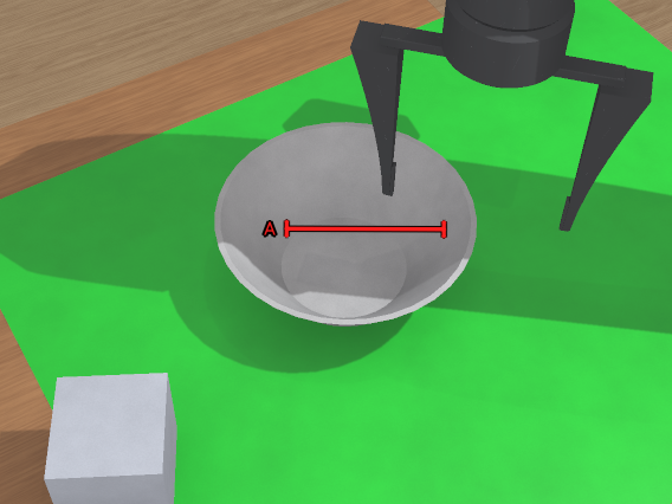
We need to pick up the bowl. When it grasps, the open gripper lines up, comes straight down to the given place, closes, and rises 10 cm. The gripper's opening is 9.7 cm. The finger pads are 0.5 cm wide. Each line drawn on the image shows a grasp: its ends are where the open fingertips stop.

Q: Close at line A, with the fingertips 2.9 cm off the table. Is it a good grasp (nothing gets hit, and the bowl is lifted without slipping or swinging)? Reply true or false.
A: false
